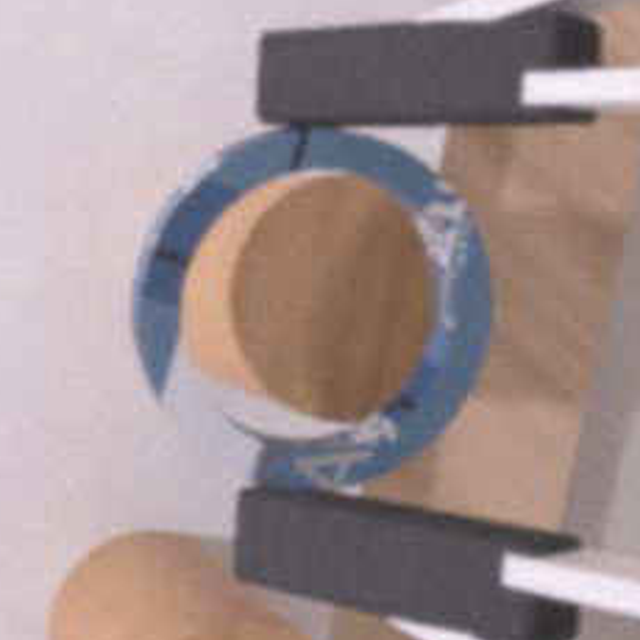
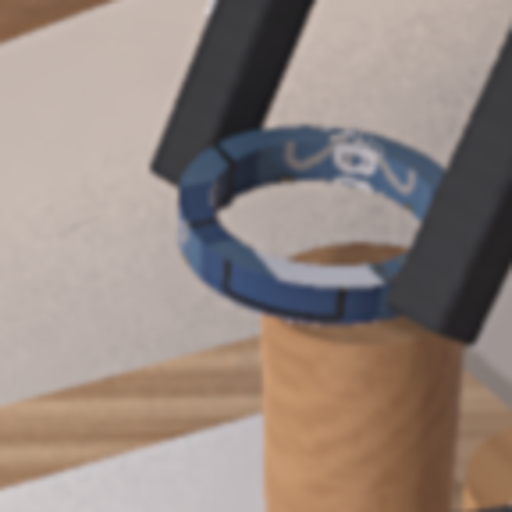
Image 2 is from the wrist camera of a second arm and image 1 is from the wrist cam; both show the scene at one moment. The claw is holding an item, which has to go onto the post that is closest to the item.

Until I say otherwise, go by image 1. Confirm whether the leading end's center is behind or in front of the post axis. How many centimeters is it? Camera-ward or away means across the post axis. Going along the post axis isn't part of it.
in front, 0.65 cm
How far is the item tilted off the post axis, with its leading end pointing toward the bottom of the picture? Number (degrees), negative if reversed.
-6
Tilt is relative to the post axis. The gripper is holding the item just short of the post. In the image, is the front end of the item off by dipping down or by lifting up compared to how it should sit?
up
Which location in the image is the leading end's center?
(305, 302)
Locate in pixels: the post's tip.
(351, 298)
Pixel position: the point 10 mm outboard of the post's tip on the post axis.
(388, 304)
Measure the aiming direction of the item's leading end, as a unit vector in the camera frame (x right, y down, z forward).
[-0.22, -0.08, 0.97]
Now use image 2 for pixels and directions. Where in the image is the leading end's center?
(321, 242)
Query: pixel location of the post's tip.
(365, 291)
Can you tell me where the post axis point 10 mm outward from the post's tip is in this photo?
(368, 202)
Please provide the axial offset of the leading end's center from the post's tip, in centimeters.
0.79 cm
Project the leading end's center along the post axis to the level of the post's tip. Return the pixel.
(320, 312)
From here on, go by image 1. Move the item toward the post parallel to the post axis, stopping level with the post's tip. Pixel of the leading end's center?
(280, 298)
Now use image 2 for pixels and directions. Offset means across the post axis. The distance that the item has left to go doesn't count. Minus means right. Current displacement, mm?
4.7 mm
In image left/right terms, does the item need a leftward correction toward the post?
No
